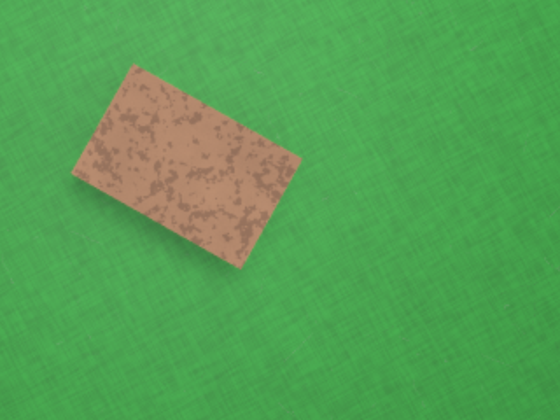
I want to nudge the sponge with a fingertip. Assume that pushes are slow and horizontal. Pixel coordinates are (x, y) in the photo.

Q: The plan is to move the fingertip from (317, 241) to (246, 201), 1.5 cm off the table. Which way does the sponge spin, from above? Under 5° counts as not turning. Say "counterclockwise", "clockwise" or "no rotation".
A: no rotation
